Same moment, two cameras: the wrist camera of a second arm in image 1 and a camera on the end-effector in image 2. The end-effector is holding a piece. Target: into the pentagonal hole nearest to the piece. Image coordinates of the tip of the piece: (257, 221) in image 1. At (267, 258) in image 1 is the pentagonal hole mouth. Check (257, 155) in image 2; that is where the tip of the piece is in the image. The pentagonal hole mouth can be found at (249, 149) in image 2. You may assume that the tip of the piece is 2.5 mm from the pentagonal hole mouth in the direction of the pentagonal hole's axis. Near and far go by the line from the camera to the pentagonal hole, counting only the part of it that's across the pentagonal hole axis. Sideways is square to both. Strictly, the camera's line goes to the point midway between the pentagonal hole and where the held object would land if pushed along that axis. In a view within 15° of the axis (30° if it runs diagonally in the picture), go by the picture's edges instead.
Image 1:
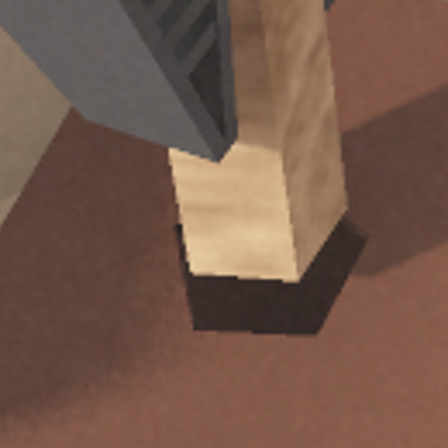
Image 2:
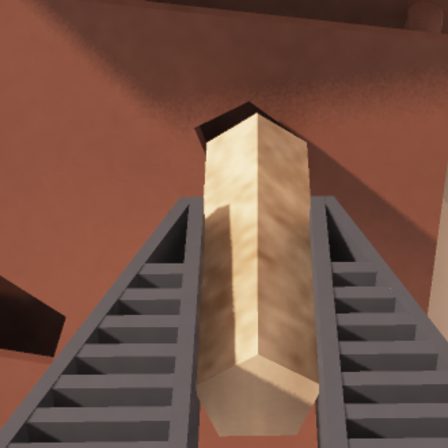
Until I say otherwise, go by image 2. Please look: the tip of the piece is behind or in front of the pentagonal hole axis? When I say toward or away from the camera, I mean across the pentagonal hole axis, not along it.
in front
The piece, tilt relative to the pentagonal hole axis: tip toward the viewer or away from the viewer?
away
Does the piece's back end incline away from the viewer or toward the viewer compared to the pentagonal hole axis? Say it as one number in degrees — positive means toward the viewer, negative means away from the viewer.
4
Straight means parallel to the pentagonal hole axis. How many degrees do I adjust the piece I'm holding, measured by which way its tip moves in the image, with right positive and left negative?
11°
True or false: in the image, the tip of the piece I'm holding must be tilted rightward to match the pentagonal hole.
True
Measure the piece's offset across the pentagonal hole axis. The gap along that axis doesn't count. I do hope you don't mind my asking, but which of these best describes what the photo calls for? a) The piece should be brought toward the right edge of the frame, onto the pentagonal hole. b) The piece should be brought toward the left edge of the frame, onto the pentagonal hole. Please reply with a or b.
b
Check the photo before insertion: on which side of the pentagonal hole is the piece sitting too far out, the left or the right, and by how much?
The right, 1.2 mm
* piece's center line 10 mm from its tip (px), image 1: (244, 134)
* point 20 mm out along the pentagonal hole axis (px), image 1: (218, 126)
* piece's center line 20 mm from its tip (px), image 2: (257, 255)
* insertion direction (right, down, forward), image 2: [0.18, -0.58, 0.79]
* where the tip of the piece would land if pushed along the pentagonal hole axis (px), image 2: (260, 144)
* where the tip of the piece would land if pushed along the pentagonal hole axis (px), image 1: (263, 237)
